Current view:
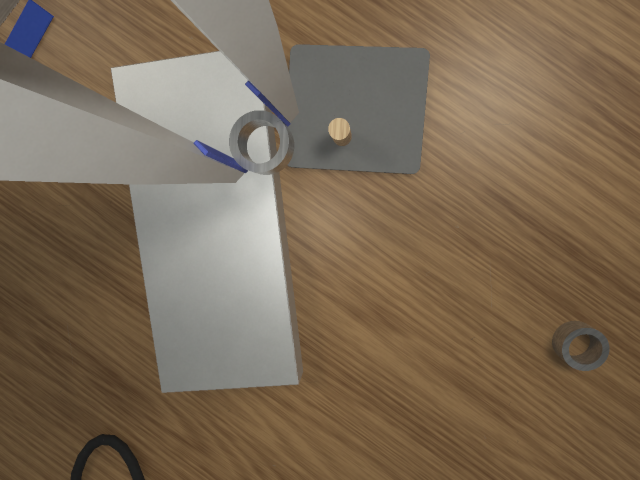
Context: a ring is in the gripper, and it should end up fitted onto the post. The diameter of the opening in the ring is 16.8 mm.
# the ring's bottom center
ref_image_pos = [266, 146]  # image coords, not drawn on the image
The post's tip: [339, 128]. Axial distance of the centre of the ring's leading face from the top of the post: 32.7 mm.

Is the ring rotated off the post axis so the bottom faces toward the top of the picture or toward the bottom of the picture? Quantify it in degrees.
Down, 2 deg
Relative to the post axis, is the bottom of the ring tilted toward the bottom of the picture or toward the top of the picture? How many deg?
Down, 2 deg
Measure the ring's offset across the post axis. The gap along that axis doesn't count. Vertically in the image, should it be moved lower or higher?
Higher
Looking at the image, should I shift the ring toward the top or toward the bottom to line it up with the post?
Shift it toward the top of the image.
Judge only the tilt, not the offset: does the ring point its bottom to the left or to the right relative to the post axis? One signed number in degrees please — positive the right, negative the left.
1
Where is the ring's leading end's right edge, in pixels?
[294, 145]
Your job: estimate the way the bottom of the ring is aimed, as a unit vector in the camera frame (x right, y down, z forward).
[0.11, -0.07, 0.99]
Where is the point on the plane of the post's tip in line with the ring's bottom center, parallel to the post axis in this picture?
[281, 153]
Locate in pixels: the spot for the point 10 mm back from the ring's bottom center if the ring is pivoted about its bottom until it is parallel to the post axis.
[260, 143]
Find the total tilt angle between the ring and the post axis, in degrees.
2 deg
